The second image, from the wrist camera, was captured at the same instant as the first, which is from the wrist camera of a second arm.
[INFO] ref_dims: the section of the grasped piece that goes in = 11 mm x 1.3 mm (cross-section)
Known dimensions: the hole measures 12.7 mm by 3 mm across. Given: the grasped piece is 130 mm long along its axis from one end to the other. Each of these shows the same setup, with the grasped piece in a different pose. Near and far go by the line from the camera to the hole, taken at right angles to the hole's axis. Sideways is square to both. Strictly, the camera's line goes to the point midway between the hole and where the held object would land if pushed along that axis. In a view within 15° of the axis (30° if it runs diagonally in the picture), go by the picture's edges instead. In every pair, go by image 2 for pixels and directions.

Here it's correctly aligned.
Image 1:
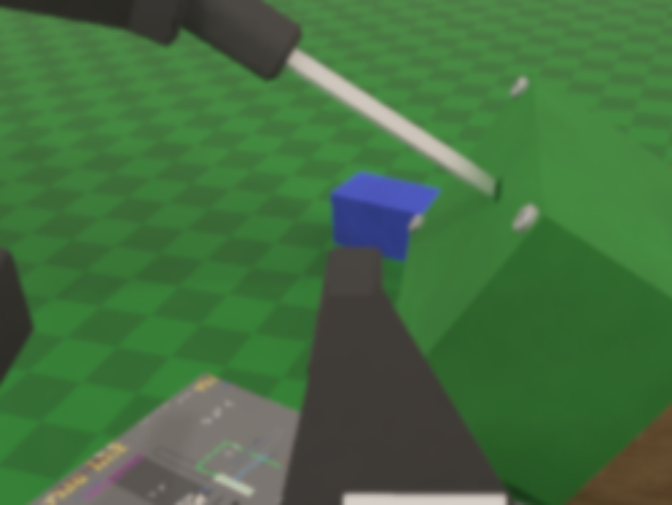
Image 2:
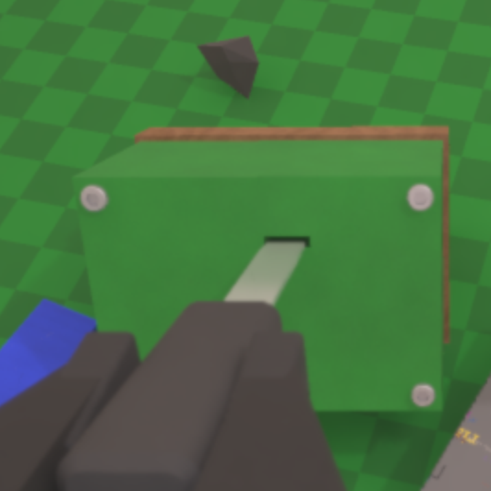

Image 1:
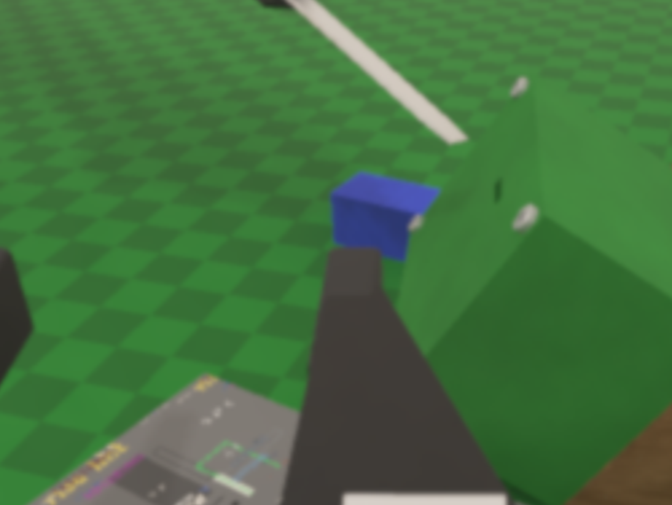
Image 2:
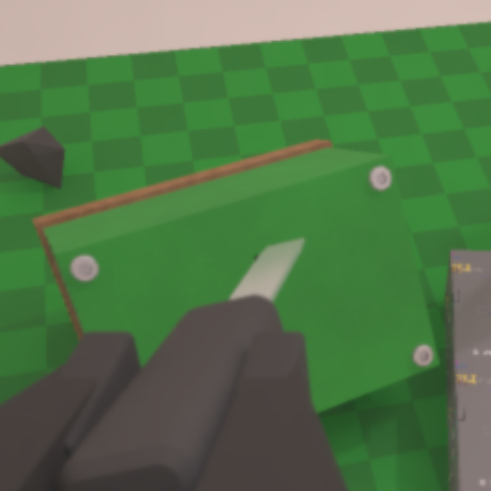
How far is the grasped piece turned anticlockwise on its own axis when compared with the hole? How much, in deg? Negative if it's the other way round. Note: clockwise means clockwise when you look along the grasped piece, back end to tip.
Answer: +1.5

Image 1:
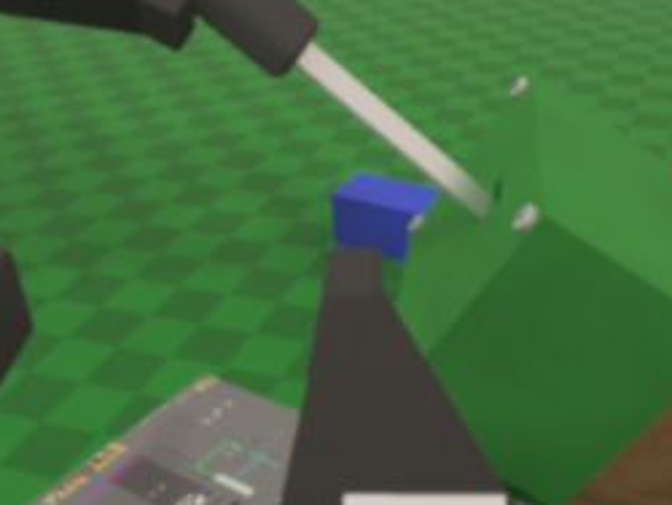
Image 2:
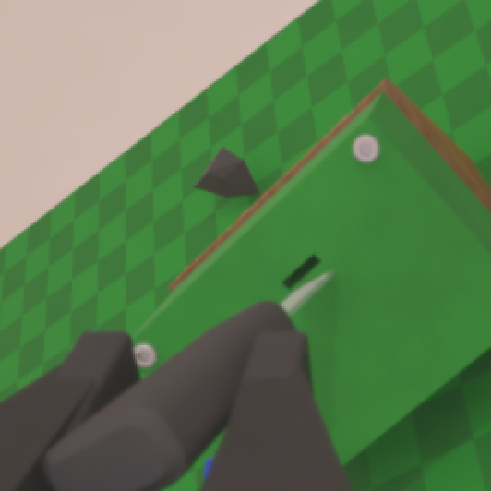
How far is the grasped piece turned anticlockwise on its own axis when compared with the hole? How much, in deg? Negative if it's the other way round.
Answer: -12.6

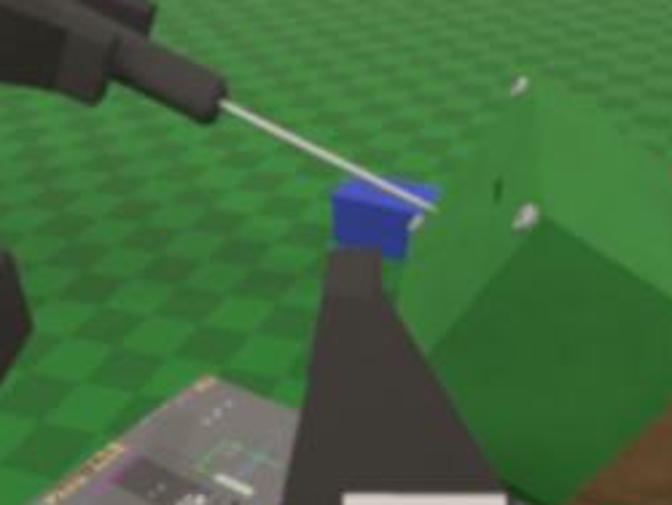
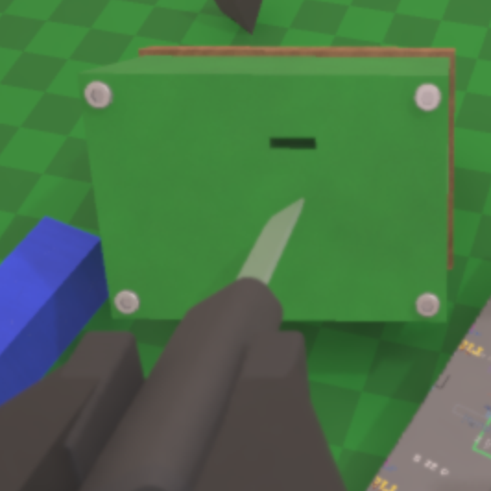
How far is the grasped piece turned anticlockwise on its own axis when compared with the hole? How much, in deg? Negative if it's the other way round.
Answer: +32.2

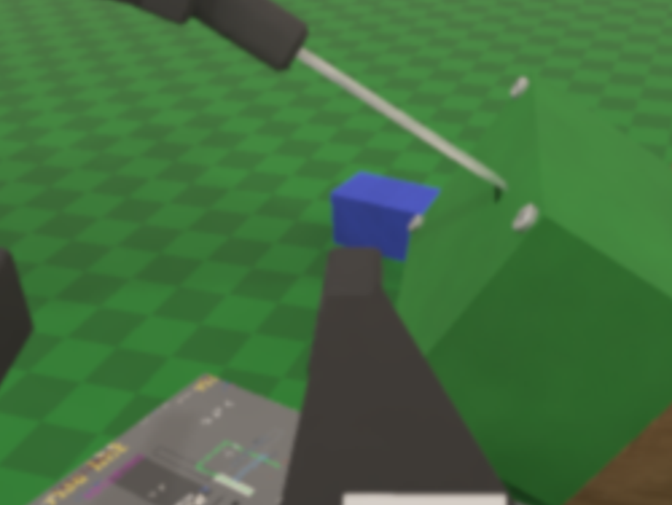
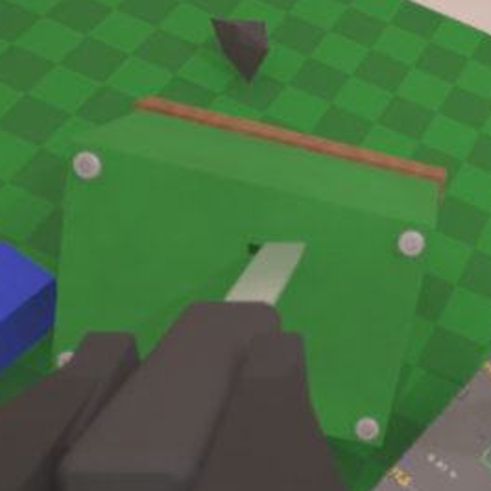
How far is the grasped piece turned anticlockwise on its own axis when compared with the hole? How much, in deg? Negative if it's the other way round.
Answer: +14.1

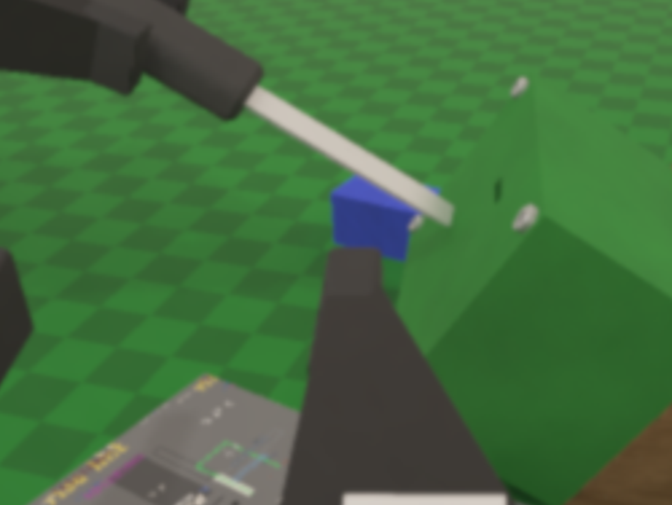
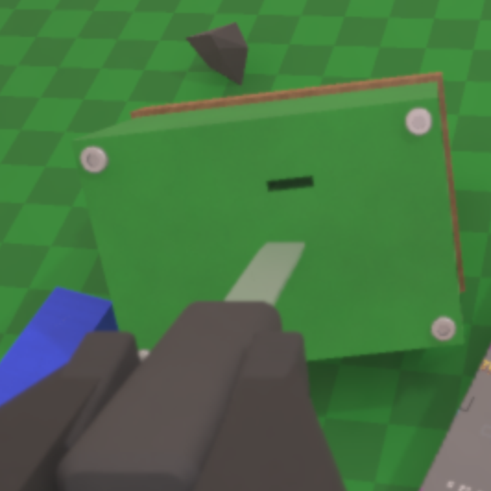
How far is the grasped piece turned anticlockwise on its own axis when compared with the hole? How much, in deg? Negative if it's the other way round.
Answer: -6.1
